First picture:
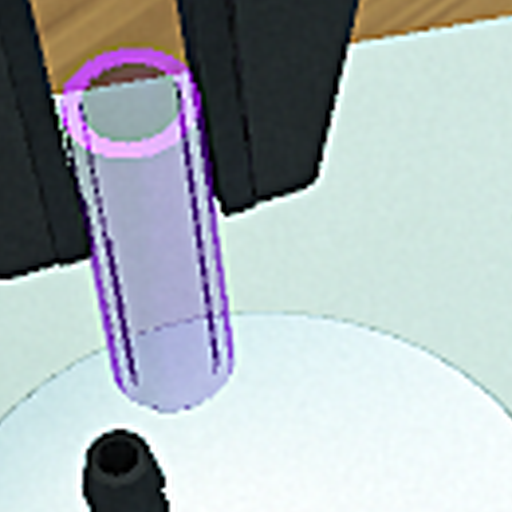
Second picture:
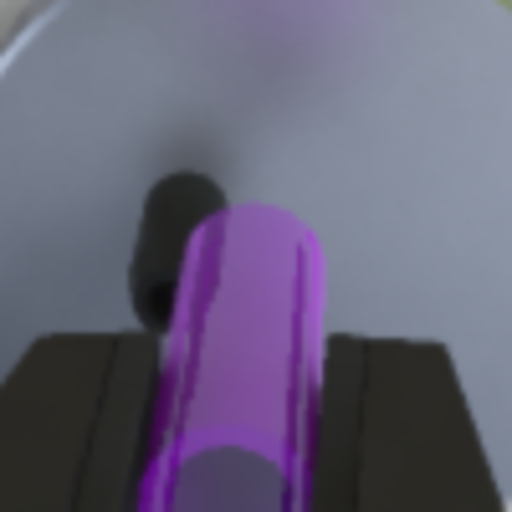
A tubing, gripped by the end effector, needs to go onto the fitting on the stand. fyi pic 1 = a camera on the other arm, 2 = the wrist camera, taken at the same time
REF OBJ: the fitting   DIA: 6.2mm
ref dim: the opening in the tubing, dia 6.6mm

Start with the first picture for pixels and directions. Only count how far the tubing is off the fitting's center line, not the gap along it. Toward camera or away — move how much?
4.9 mm toward the camera.
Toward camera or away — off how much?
4.9 mm away from the camera.
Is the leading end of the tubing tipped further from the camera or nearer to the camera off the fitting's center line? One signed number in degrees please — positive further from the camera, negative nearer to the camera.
0
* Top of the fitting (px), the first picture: (117, 457)
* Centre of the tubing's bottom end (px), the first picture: (173, 361)
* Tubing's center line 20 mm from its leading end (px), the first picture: (146, 197)
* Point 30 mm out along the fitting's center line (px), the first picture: (68, 213)
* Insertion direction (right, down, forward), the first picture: [-0.01, 0.59, 0.81]
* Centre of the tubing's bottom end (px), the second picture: (254, 267)
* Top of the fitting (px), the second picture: (168, 302)
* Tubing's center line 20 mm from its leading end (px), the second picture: (238, 411)
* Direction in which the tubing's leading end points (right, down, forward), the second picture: [-0.04, -0.29, 0.96]
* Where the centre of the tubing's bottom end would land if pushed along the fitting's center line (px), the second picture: (256, 244)
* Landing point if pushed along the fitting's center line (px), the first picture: (178, 389)
